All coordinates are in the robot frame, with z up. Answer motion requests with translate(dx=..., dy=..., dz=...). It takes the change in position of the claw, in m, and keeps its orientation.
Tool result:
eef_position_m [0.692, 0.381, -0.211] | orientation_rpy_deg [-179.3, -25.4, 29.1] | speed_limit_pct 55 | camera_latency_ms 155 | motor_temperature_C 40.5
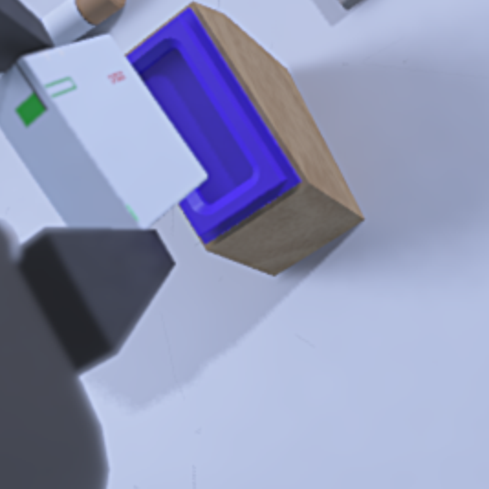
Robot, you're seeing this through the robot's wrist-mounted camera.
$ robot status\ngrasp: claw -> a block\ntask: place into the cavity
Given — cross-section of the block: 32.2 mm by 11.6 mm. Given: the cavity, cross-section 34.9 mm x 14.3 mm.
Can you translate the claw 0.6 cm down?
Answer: translate(dx=0.000, dy=0.000, dz=-0.006)
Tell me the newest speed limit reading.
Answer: 55%
